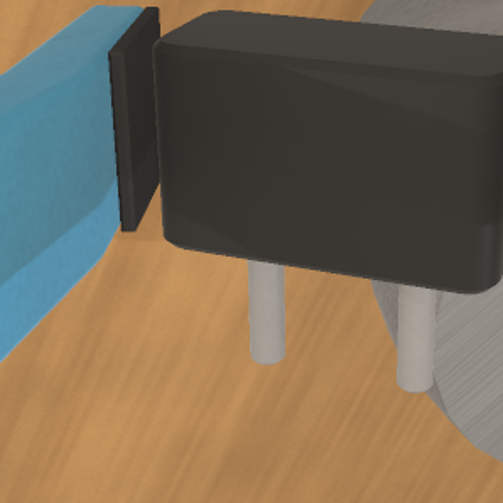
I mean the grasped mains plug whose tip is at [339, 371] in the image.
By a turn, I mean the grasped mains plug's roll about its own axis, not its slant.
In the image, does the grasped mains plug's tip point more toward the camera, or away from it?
away
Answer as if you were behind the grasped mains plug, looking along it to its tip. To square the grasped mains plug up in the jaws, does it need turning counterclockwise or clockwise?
counterclockwise
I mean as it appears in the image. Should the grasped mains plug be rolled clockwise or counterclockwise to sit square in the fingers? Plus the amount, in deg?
17 degrees counterclockwise
